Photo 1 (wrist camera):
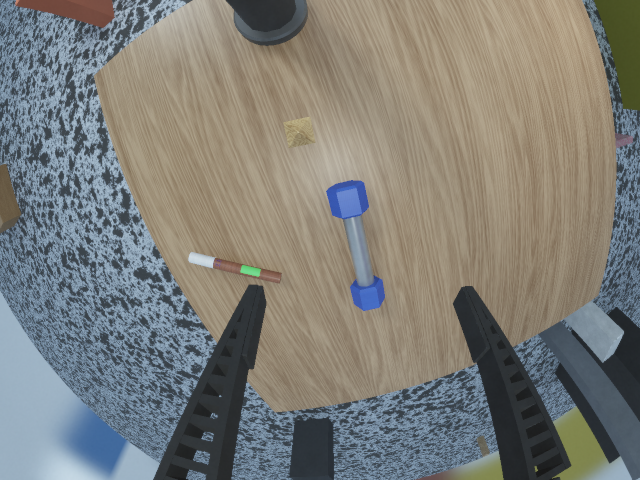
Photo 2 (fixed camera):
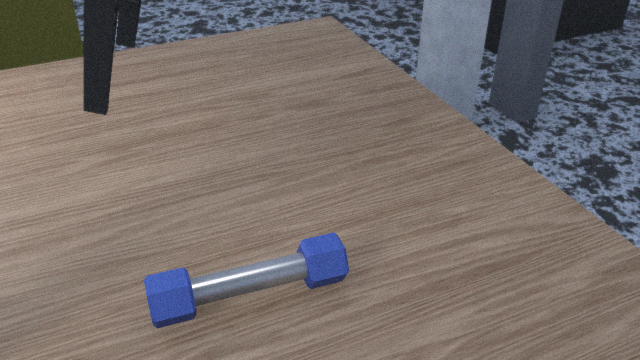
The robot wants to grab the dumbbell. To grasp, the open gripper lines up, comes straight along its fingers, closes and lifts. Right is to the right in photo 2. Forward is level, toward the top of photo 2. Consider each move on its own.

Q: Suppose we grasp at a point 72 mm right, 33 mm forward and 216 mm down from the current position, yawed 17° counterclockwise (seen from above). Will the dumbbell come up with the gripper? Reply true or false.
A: true

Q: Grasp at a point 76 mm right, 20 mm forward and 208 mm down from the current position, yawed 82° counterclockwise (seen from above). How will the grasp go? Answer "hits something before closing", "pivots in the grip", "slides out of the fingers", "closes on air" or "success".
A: hits something before closing

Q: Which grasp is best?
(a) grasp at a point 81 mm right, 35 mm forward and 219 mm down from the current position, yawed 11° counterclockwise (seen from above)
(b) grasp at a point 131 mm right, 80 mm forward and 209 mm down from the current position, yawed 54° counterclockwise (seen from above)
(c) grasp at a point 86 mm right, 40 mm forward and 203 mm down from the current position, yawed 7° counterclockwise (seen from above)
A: (a)

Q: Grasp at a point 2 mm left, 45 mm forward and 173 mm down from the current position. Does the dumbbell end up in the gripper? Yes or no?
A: No

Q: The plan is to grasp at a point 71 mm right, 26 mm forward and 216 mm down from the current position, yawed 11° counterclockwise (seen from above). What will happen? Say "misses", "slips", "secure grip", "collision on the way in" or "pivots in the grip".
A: secure grip

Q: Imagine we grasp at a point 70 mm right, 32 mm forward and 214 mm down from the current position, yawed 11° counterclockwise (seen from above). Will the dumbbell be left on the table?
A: No

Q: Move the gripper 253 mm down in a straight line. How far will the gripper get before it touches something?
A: About 229 mm
